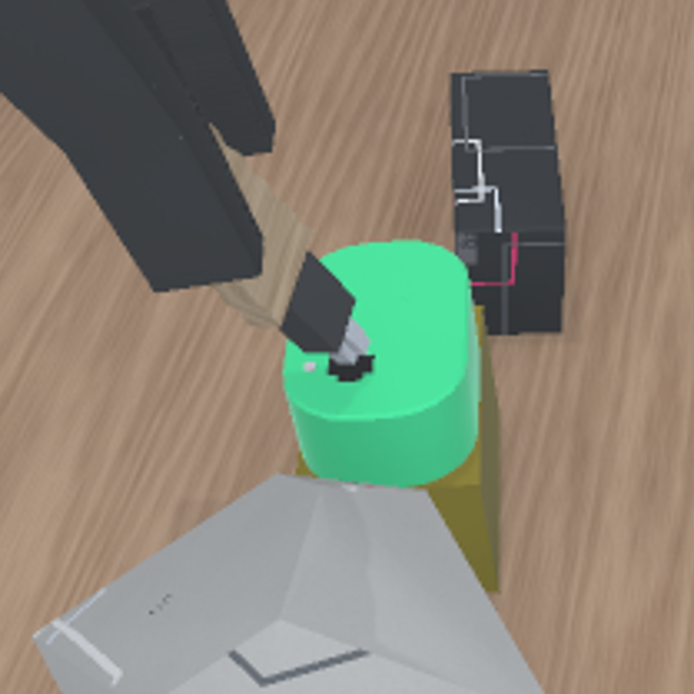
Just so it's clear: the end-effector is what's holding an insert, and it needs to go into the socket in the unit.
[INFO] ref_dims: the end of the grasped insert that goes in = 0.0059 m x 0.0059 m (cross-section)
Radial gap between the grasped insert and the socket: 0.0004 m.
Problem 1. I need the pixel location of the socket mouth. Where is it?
(350, 365)
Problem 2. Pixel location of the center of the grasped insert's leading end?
(353, 348)
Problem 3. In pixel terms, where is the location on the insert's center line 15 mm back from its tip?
(301, 297)
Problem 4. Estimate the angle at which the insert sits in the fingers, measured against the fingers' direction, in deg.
14.8
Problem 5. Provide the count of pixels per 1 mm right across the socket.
6.5
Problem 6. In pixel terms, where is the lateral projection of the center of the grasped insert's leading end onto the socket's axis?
(346, 345)
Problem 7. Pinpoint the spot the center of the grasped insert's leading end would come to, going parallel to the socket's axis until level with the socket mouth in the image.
(357, 367)
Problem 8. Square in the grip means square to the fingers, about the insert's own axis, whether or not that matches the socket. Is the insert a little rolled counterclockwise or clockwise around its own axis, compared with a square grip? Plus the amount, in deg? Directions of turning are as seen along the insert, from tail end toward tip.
Hard to tell from this view: probably between 42.0 degrees clockwise and 12.0 degrees clockwise. I'd look again from closer, or from another side.
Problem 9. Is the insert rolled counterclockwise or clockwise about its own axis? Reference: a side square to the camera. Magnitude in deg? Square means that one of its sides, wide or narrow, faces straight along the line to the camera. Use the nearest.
Hard to tell from this view: somewhere between 14.0 degrees counterclockwise and 44.0 degrees counterclockwise. I'd look again from closer, or from another side.
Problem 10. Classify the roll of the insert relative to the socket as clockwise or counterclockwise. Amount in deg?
Unclear from this view: somewhere between 32.0 degrees clockwise and 2.0 degrees clockwise. I'd look again from closer, or from another side.
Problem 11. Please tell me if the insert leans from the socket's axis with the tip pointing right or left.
Right
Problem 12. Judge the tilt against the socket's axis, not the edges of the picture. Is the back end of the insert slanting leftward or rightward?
It slants leftward.
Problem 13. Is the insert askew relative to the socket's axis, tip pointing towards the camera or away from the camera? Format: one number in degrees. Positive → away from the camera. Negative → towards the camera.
+8.2
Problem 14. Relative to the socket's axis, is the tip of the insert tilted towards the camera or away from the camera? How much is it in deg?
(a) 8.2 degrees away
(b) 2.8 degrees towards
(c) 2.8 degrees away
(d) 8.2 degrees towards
a
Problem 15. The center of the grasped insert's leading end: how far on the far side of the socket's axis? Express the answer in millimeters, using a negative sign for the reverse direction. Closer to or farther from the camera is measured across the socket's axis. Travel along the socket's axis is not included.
-1
